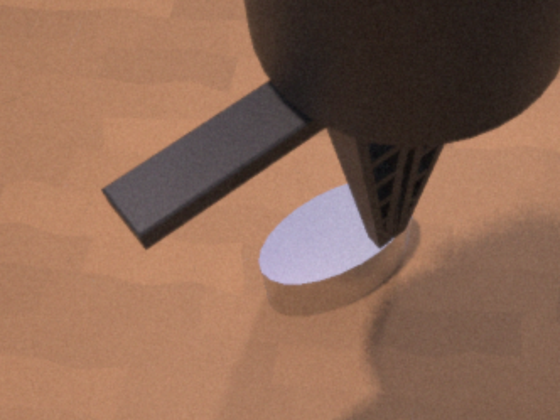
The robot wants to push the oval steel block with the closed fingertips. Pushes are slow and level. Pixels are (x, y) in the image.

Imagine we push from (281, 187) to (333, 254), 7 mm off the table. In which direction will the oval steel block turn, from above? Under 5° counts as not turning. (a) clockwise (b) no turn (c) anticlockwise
b
